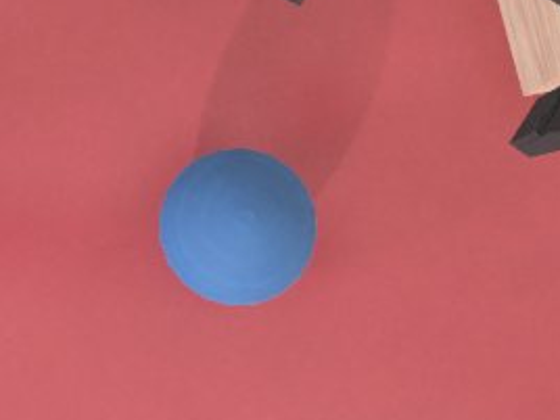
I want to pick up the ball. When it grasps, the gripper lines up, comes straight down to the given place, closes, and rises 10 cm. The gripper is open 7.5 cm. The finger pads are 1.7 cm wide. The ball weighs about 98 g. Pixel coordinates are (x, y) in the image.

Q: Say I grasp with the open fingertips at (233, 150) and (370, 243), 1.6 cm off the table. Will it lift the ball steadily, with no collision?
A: No
